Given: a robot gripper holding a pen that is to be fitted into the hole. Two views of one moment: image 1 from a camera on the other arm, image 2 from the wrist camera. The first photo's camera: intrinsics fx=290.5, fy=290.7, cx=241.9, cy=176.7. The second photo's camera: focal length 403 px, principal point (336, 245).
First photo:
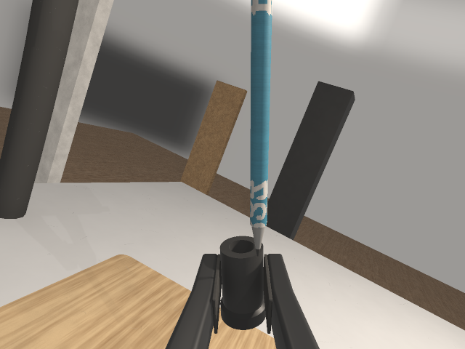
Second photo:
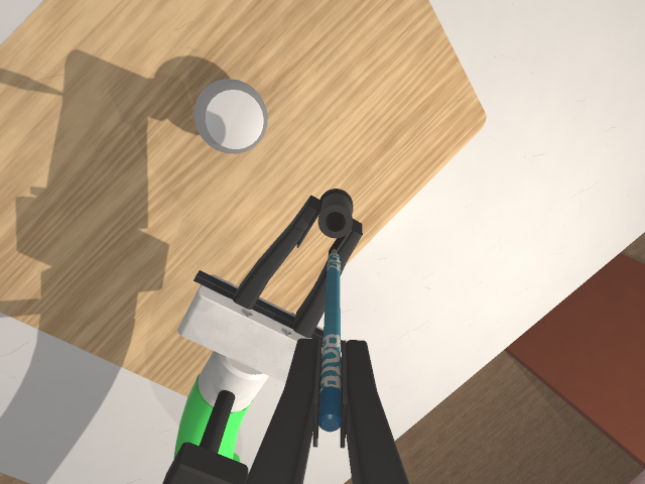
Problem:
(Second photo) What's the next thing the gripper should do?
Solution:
Tilt the pen's tail end 2.3° toward the camera, pivoting on its leading end. Move the pen 17.3 mm toward the camera. Then slide it straight in.
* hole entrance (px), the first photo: (241, 246)
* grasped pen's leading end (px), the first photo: (257, 256)
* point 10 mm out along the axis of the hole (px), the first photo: (241, 229)
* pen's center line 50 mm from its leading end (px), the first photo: (259, 154)
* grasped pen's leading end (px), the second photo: (333, 248)
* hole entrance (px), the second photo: (335, 221)
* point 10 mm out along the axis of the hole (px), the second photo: (335, 226)
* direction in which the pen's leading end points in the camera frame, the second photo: [0.00, -0.39, 0.92]
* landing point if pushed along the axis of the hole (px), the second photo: (334, 246)
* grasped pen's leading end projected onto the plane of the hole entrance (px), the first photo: (257, 262)

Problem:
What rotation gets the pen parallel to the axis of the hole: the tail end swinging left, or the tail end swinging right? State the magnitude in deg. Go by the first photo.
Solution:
left, 1.3°
